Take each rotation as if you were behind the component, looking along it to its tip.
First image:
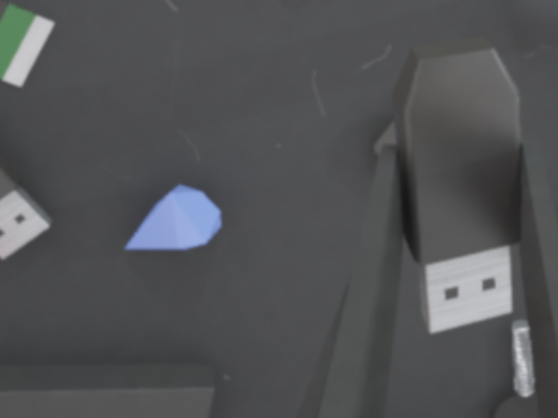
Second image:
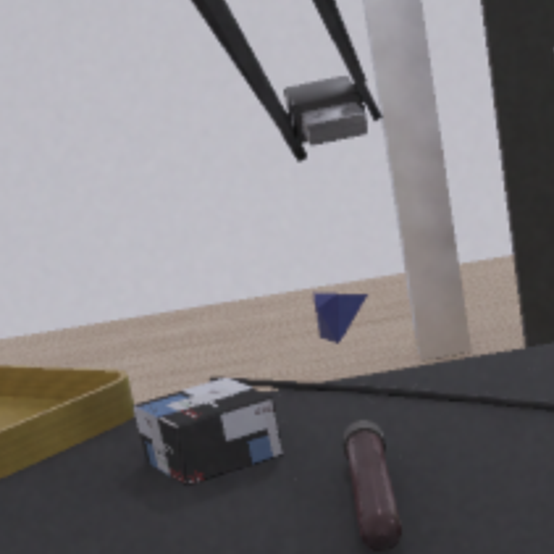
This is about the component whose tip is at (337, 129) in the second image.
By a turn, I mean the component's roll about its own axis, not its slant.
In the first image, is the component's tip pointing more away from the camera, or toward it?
away

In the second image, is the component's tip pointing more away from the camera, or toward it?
toward

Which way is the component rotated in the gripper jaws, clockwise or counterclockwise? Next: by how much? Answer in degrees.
counterclockwise, 16.8°
